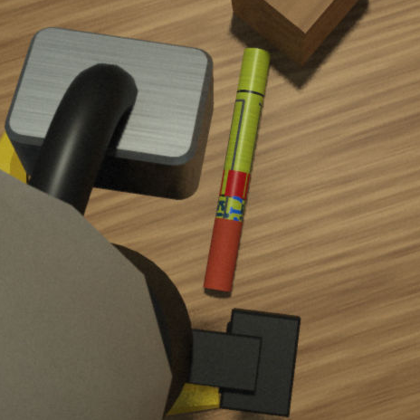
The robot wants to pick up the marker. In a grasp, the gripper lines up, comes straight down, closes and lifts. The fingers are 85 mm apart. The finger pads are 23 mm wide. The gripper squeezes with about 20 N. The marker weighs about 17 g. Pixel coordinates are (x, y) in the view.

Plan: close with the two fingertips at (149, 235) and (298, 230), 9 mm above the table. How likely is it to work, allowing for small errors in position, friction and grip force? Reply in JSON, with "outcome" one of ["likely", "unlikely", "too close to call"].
{"outcome": "too close to call"}
